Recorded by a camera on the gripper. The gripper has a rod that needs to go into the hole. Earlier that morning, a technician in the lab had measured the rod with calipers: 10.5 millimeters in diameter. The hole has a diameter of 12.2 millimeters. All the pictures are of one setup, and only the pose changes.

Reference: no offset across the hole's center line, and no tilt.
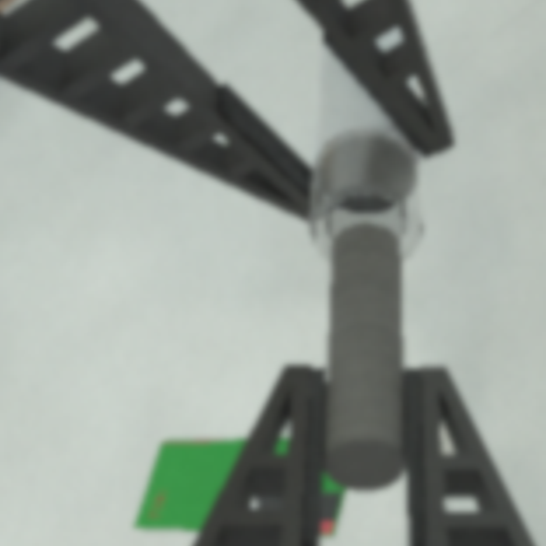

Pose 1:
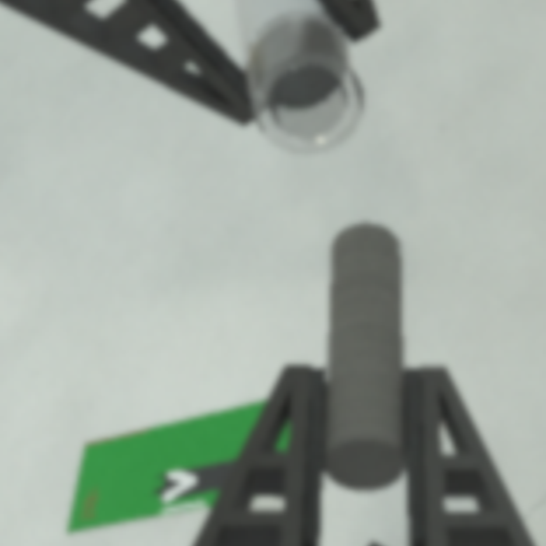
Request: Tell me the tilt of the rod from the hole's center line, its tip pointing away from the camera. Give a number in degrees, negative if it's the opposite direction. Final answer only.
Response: -3.1
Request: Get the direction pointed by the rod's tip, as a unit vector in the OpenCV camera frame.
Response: [0.01, -0.75, 0.66]
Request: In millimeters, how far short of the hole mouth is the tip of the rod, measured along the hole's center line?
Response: 20 mm

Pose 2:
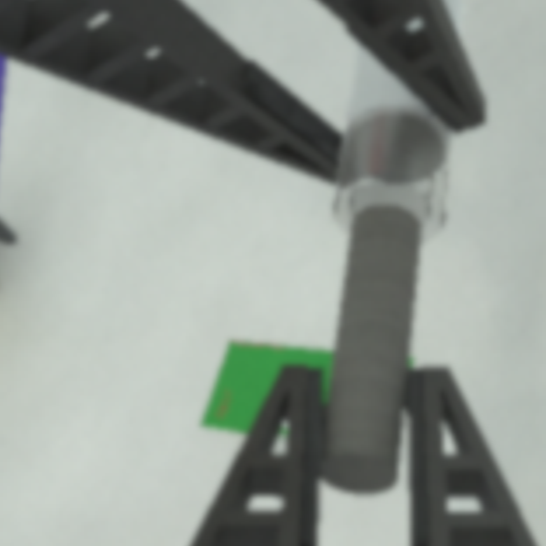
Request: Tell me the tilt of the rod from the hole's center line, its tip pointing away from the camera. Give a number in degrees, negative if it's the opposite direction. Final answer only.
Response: 0.0
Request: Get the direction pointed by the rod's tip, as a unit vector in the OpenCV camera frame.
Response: [0.10, -0.84, 0.53]
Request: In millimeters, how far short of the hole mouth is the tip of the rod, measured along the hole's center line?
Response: 6 mm

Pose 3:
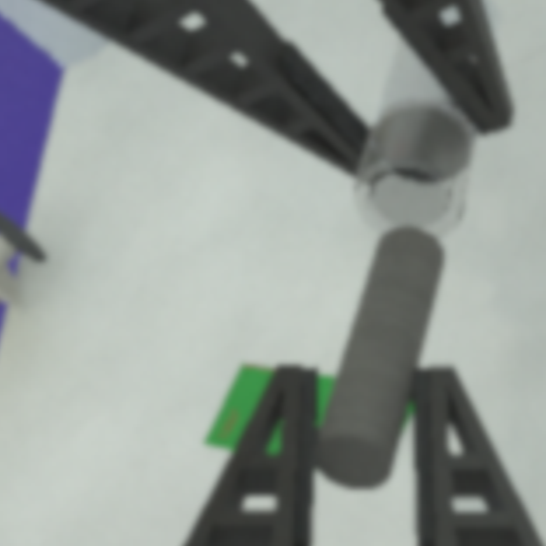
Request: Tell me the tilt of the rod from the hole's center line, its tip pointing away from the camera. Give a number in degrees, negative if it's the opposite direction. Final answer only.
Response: 4.4
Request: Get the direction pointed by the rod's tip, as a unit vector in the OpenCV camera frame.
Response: [0.21, -0.73, 0.65]
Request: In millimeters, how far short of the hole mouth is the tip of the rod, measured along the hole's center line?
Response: 10 mm

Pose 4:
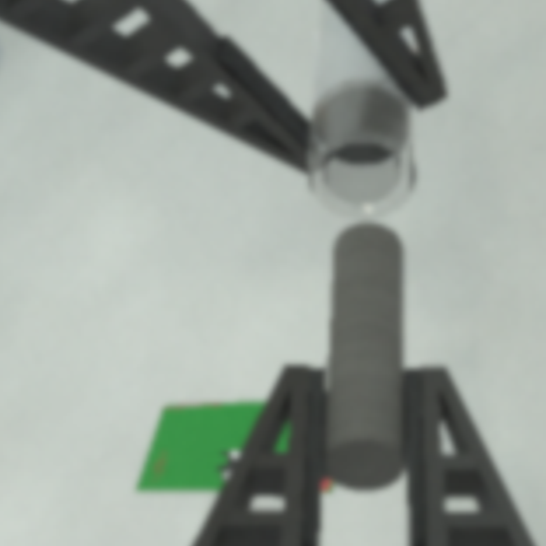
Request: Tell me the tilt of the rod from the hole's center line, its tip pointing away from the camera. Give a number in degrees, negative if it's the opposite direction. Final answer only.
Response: -0.2
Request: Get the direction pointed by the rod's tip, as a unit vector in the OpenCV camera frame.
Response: [0.02, -0.75, 0.66]
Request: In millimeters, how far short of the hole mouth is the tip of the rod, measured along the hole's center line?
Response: 16 mm
